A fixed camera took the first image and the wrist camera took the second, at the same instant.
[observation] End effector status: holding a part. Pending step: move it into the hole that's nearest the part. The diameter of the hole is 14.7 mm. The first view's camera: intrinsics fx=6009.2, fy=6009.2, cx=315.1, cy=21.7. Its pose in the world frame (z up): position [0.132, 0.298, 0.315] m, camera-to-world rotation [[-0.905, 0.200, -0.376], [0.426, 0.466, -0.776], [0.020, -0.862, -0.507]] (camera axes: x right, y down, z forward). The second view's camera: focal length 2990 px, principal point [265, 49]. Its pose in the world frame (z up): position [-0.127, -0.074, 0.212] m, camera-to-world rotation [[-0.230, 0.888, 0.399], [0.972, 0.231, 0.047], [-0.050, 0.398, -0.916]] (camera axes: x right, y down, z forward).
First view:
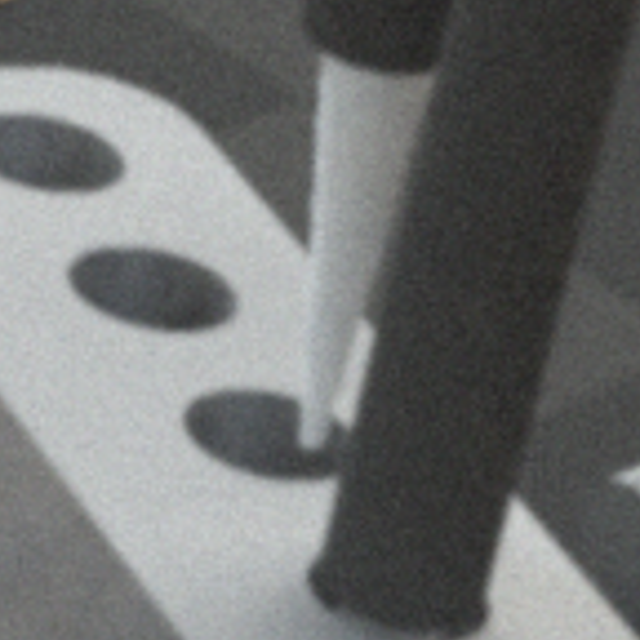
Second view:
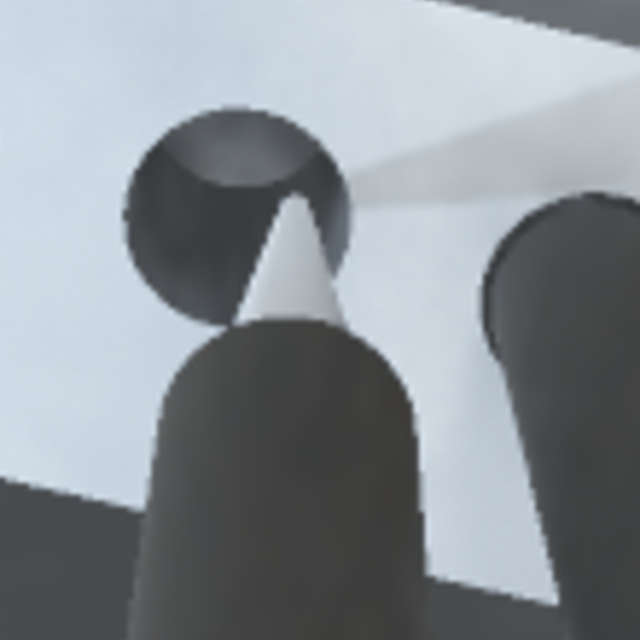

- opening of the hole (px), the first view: [271, 435]
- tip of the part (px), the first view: [311, 443]
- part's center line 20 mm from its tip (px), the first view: [349, 226]
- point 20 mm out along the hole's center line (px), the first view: [322, 218]
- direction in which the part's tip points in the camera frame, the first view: [-0.15, 0.88, 0.44]
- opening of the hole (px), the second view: [237, 219]
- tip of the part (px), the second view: [294, 209]
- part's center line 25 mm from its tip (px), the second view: [290, 351]
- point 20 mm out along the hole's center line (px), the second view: [234, 310]
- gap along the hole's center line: 1.1 mm
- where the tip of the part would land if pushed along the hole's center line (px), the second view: [294, 204]
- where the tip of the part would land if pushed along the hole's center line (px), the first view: [308, 455]
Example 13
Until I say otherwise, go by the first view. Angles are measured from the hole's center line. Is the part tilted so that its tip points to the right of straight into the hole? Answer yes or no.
yes
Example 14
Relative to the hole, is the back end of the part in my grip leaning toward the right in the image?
No
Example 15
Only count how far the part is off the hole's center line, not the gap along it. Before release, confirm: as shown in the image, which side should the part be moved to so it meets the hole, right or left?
Left
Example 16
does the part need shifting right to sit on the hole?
no
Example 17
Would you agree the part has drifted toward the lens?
Yes
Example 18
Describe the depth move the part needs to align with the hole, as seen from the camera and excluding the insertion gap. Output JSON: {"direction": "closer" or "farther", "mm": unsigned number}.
{"direction": "farther", "mm": 1.9}
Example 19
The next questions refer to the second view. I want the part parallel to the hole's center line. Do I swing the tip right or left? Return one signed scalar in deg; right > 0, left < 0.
-1
